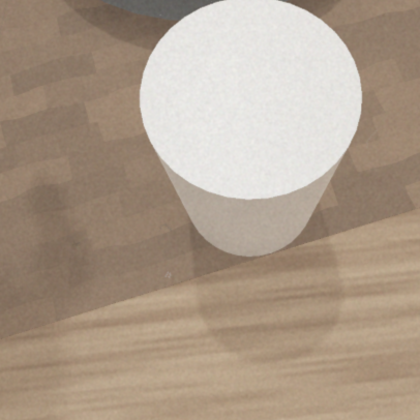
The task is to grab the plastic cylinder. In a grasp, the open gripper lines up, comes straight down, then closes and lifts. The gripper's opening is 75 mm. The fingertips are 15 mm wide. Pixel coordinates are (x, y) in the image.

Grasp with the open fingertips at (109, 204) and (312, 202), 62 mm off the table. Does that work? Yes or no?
No
